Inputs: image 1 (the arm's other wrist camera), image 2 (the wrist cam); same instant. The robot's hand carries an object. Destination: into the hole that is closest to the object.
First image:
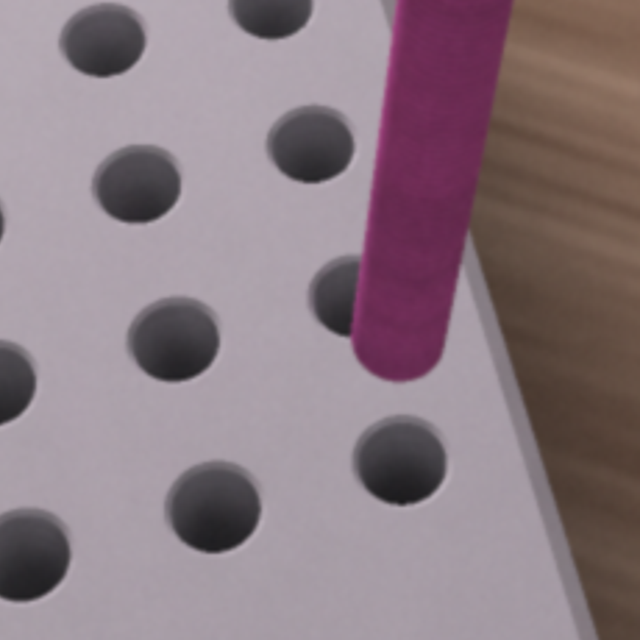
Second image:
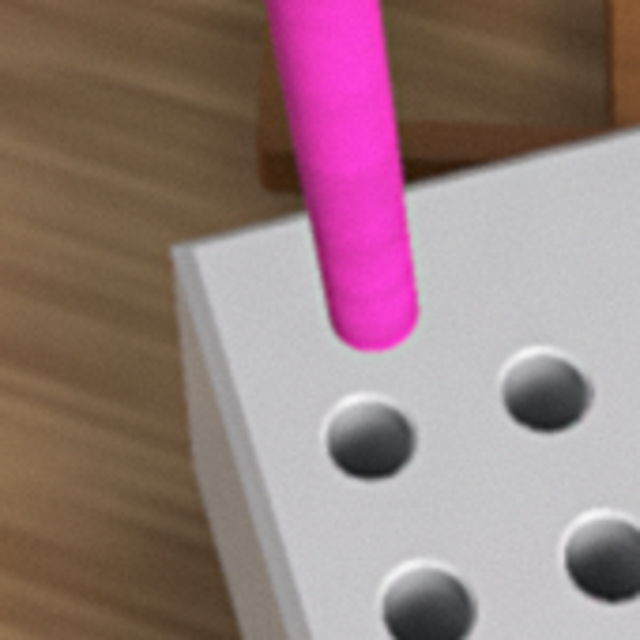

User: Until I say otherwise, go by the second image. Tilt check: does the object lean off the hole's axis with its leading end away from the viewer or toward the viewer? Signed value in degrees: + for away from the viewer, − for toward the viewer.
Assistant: +1
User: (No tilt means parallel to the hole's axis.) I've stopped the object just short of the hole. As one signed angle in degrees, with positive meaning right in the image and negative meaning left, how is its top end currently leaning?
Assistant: -5°
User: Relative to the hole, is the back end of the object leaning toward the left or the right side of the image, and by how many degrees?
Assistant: Toward the left side, 5 degrees
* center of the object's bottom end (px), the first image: (398,339)
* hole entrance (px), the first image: (402,461)
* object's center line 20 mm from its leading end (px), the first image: (426,168)
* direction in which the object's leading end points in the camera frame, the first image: [-0.10, 0.58, 0.81]
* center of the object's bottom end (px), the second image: (373,311)
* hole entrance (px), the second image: (369,437)
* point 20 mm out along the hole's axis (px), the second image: (372,294)
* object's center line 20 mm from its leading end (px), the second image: (346,145)
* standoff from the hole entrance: 17.8 mm
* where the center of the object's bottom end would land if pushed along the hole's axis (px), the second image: (370,436)
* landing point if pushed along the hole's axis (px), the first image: (401,462)
